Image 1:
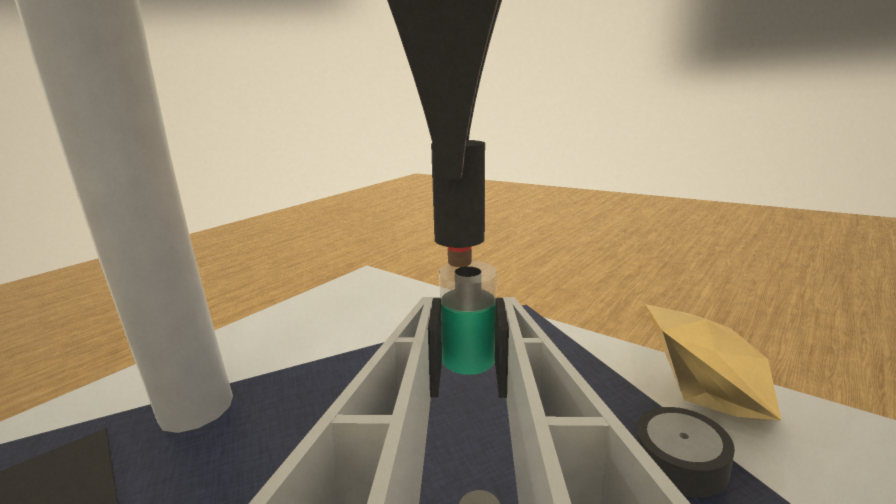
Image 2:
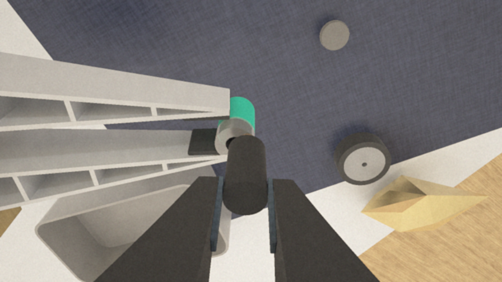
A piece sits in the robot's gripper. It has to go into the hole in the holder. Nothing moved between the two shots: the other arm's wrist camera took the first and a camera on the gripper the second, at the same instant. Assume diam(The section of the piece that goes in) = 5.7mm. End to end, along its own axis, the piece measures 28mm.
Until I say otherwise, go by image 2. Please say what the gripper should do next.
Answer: Move the piece 4 mm to the left and 2 mm away from the viewer. Then push it straight in.
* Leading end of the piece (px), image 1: x=459, y=262
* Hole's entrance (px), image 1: x=468, y=271
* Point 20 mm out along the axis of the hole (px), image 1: x=467, y=186
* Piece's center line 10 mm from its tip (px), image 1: x=459, y=222
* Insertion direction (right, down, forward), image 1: [0.02, 0.93, 0.36]
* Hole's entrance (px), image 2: x=234, y=144
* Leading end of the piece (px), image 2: x=247, y=140
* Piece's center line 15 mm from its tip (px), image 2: x=246, y=168
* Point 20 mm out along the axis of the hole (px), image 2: x=230, y=183
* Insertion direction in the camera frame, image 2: [0.01, -0.55, 0.84]
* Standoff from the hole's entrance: 0 mm
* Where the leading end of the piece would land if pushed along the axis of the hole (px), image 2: x=247, y=139
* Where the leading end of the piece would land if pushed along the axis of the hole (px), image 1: x=459, y=264
